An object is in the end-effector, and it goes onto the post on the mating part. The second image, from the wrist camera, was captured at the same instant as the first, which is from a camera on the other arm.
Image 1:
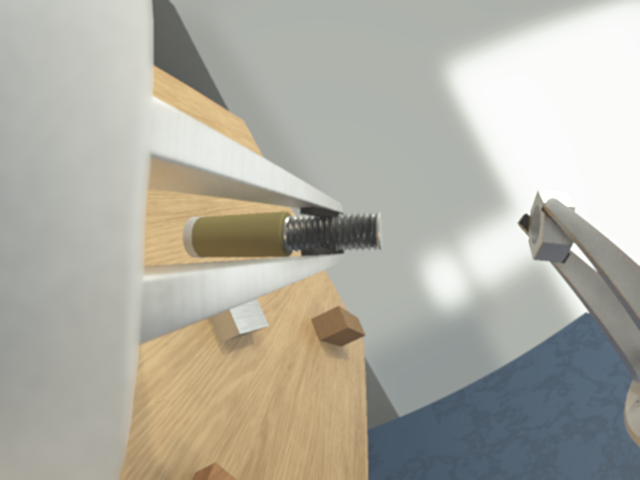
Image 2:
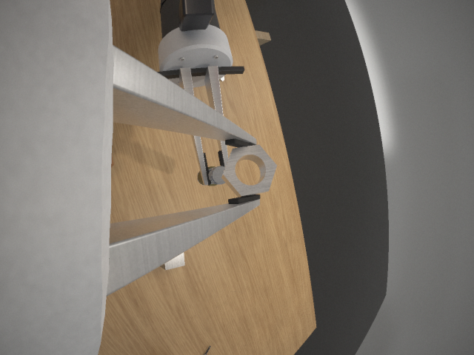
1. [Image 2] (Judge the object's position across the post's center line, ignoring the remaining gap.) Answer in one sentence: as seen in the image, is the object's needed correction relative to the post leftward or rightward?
Its needed correction is leftward.
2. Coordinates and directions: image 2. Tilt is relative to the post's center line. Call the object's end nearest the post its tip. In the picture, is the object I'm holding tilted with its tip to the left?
No
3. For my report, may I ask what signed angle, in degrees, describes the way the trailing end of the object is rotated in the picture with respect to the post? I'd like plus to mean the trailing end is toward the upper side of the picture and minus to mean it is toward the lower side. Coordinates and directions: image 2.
+7°
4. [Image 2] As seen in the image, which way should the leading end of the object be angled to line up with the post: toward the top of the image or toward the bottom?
top
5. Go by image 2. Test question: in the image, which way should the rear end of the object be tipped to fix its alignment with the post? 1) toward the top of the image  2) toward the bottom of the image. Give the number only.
2
